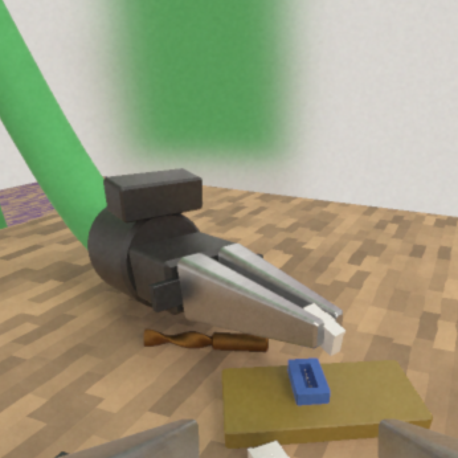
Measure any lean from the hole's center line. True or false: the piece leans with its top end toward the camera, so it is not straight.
True
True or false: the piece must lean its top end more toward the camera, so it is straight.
False
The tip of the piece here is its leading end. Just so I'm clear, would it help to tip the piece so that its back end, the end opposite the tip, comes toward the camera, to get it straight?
No
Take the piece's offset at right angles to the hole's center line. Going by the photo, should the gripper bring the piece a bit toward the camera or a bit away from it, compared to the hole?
A bit toward the camera, 2.7 mm.
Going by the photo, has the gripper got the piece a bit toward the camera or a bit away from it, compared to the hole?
A bit away from the camera, 2.7 mm.
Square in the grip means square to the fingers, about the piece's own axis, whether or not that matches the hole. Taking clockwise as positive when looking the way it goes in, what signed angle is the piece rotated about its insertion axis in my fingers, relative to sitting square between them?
6°
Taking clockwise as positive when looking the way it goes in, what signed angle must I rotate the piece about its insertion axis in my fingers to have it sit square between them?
-6°
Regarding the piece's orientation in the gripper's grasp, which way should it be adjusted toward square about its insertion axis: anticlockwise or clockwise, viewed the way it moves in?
Anticlockwise
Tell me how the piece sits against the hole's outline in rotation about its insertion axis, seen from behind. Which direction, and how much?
Counterclockwise, 30 degrees
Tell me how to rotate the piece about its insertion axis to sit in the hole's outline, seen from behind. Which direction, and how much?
Clockwise, 30 degrees
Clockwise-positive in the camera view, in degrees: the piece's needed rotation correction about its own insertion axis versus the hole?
30°
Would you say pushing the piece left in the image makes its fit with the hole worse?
No
